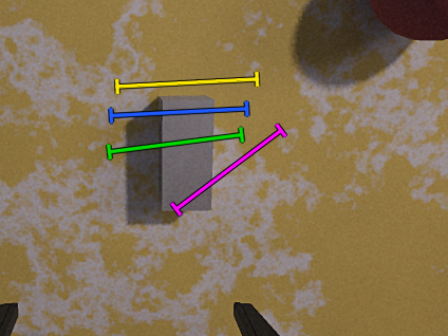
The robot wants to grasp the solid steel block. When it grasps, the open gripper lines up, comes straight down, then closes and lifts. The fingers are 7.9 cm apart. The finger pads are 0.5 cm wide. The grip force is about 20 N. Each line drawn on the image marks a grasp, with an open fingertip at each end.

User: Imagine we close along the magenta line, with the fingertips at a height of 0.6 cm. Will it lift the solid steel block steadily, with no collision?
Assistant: No
